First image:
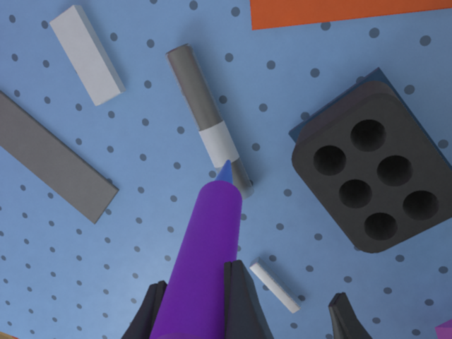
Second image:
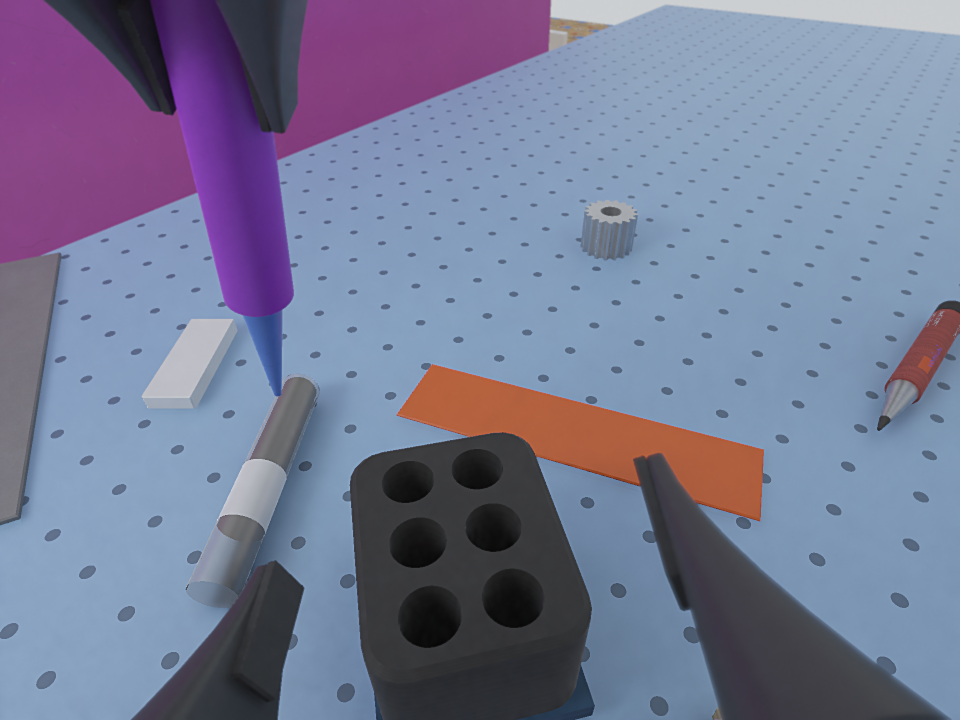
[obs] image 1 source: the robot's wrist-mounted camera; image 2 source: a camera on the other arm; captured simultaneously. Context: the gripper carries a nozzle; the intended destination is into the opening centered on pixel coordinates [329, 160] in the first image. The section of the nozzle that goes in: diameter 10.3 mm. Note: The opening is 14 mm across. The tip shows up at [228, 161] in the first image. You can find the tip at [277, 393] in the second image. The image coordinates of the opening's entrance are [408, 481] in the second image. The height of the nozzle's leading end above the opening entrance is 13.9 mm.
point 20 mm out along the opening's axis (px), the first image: [328, 177]
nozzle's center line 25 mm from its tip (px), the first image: [222, 186]
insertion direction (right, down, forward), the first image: [0.28, -0.34, 0.90]
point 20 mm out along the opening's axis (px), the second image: [400, 429]
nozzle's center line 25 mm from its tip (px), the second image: [265, 329]
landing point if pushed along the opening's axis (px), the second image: [288, 428]
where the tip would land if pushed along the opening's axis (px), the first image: [236, 152]

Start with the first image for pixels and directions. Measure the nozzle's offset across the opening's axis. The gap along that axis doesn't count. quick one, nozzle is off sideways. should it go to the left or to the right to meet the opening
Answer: to the right

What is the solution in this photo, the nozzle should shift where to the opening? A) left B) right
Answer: B

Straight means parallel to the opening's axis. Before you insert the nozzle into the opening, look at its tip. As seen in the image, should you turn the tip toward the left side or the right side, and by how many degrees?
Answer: The right side, 10 degrees

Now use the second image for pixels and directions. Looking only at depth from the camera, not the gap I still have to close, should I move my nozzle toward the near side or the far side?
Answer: Toward the near side.
